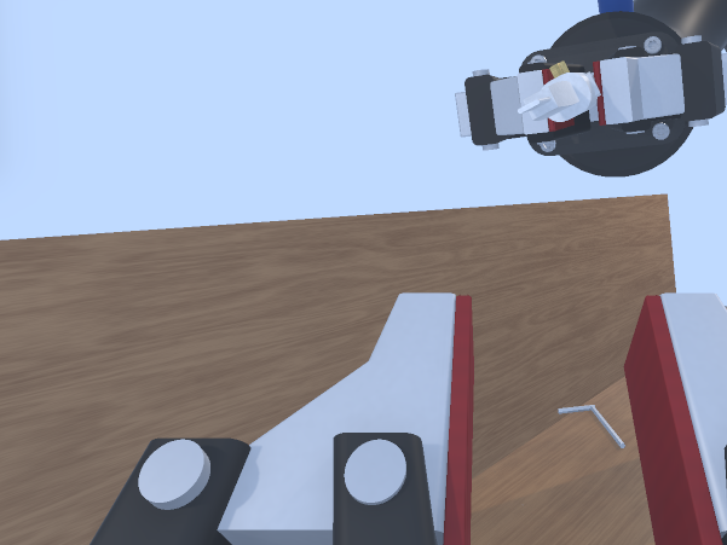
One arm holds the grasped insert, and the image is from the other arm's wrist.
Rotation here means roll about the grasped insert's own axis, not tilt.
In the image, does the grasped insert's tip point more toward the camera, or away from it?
toward
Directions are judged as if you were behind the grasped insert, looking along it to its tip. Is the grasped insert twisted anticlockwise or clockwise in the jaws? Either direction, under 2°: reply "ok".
clockwise
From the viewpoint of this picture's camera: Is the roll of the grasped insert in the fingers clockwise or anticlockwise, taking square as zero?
anticlockwise
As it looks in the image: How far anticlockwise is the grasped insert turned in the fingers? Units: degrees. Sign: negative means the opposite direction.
20
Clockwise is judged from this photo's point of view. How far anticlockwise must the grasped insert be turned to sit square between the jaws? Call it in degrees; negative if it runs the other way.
-20
